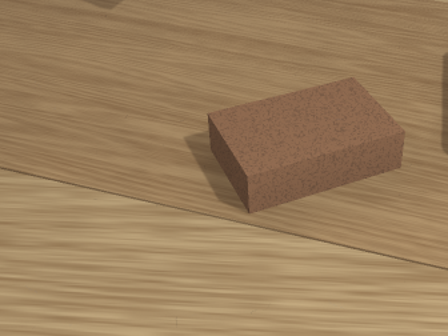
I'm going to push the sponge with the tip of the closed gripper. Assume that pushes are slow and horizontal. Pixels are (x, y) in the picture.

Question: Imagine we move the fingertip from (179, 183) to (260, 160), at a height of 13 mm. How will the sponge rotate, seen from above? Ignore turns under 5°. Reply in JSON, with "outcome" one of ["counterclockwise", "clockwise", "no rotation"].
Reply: {"outcome": "no rotation"}
